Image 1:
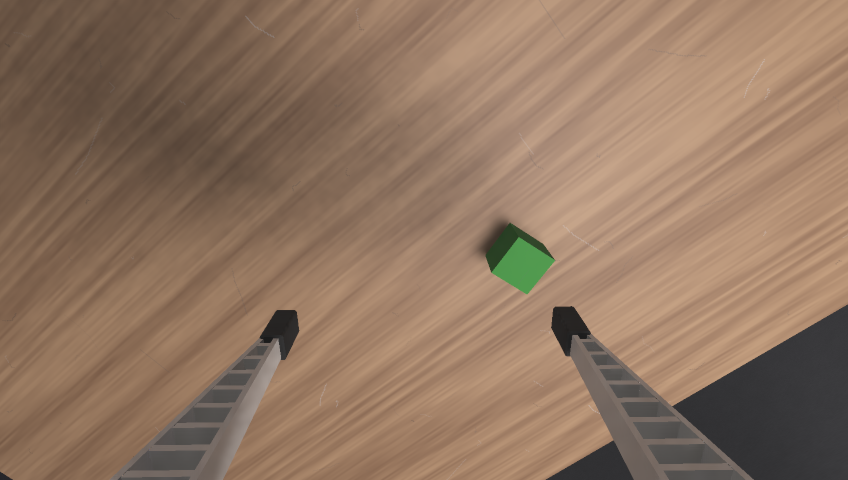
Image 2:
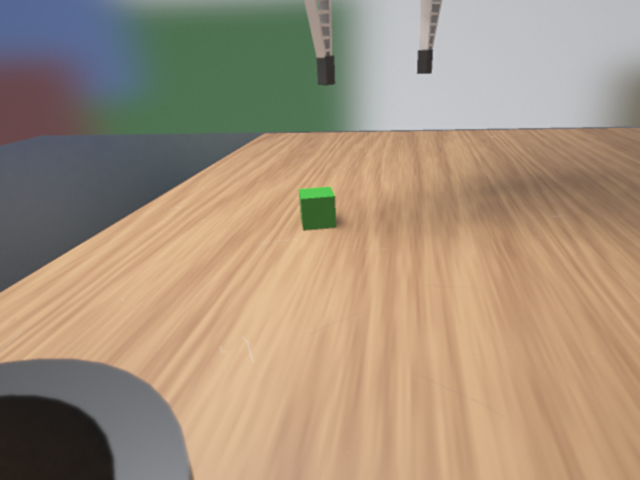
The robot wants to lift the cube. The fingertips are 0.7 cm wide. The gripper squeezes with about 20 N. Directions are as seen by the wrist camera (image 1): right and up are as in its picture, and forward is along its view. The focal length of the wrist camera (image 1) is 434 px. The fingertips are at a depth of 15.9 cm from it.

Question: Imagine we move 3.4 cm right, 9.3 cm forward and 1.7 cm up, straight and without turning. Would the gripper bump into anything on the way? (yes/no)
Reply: no
